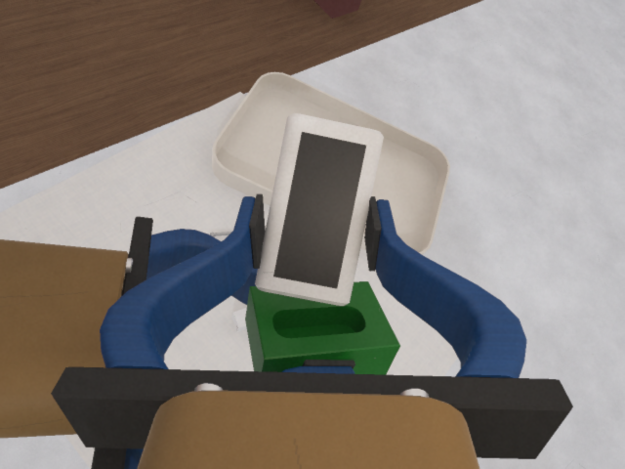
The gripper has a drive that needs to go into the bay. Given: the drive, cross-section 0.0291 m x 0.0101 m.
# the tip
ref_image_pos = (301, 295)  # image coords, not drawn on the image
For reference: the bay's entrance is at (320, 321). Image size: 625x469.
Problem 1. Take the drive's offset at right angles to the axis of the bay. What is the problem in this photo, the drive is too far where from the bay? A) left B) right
A
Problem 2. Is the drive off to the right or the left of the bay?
It's off to the left.
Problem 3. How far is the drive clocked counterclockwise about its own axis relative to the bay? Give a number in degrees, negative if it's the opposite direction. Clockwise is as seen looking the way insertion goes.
-19.1
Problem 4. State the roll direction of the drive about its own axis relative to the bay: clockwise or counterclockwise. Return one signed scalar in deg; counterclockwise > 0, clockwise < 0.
-19.1
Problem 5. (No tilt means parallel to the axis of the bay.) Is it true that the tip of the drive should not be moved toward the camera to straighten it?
Yes
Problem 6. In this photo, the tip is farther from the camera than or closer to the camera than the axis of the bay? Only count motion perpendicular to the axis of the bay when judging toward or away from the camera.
farther
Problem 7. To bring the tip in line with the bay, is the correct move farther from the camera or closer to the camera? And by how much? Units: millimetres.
closer, 1 mm
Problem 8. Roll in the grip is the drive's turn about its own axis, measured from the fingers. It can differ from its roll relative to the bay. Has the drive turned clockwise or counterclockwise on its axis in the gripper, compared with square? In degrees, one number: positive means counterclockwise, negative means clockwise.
2.8
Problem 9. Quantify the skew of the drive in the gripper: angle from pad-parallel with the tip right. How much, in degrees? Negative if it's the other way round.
-10.0
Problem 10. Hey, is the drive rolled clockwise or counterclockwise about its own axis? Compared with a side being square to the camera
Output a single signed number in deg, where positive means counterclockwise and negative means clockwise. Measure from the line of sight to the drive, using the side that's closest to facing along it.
3.2
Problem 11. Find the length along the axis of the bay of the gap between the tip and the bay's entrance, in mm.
8 mm
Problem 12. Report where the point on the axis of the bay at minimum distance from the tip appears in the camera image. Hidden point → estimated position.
(325, 304)
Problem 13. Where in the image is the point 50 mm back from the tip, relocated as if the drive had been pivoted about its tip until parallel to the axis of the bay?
(339, 145)
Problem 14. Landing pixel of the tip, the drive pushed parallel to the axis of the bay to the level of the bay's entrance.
(297, 312)
